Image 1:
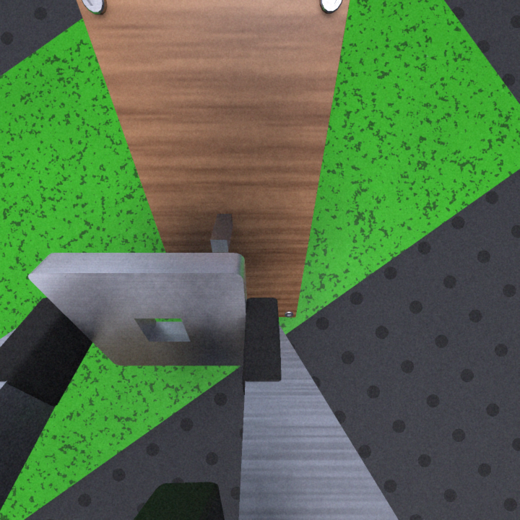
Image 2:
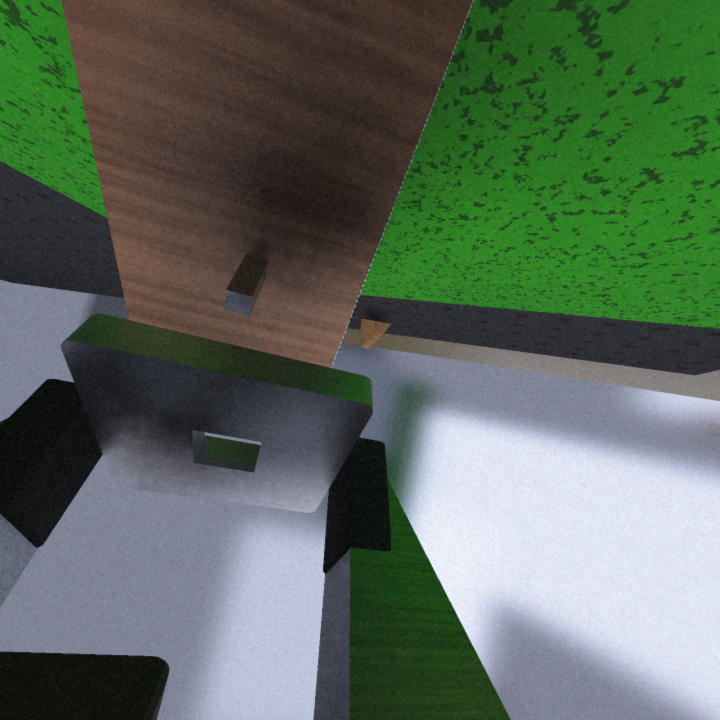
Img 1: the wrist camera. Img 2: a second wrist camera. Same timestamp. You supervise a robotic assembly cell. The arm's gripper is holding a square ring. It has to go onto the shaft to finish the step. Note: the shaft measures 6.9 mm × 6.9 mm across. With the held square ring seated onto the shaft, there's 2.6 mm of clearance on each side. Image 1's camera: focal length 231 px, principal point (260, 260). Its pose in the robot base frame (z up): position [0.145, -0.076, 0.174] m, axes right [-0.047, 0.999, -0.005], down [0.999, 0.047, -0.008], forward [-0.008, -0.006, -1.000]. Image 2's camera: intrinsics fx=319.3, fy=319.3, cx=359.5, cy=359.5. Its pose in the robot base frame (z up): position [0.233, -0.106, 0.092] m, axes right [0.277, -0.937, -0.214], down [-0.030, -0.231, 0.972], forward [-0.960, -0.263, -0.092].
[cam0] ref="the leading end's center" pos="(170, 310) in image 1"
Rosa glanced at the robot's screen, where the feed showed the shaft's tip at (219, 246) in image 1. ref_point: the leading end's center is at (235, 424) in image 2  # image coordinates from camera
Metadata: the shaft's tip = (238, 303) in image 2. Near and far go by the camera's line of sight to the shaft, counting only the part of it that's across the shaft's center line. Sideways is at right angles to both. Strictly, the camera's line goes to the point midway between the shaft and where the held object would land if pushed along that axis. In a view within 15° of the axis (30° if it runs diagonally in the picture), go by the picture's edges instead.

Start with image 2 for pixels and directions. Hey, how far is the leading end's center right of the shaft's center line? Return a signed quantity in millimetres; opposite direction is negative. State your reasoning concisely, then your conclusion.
Leading end at (235, 424), shaft at (238, 303)
Gap along the axis ≈ 35.6 mm
Pushed straight on, it lands at (270, 322)
Its miss has a component of 36.5 px right
Scale that way ≈ 3.74 px/mm
Offset = 36.5 / 3.74 = 9.8 mm
So: +9.8
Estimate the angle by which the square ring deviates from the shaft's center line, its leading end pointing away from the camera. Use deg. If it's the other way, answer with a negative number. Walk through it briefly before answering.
Leading end at (235, 424)
10 mm back along its center line: (220, 468)
If it were straight, that would be at (220, 469)
The difference has a component of 0.5 px toward the camera
At about 2.52 px/mm, that's 0.5 / 2.52 = 0.2 mm
Its back end leans asin(0.2 / 10) = 1° that way, so its leading end points away from the camera
So: +1
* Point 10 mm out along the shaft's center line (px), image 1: (216, 262)
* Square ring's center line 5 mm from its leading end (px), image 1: (165, 325)
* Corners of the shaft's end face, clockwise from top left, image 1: (210, 239), (226, 239), (228, 252), (212, 252)
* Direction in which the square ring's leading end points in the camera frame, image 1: [0.00, -0.68, 0.73]
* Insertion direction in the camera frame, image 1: [0.00, -0.66, 0.75]
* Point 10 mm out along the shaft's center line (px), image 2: (227, 325)
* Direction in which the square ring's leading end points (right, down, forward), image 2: [0.00, -0.68, 0.73]
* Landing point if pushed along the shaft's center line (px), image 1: (196, 239)
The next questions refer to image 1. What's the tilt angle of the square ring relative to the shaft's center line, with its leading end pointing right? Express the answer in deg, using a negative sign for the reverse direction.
-1
